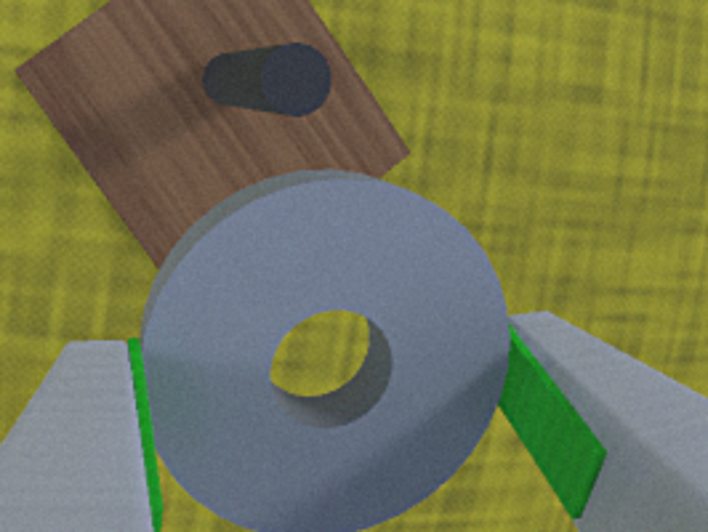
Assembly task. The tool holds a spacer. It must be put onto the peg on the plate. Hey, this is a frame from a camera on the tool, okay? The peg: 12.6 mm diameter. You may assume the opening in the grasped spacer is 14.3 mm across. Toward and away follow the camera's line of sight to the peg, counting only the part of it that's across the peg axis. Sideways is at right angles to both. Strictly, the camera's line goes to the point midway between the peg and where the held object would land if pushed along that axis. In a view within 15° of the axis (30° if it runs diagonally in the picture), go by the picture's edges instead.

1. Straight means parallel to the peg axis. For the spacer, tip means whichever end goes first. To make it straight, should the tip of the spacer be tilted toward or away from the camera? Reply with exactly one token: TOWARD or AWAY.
TOWARD

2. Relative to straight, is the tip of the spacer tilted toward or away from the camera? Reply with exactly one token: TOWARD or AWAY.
AWAY

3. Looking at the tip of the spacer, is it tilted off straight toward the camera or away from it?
Away

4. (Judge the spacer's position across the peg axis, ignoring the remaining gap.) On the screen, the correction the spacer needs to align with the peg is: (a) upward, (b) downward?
(a) upward

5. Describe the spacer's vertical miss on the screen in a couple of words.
Too far down
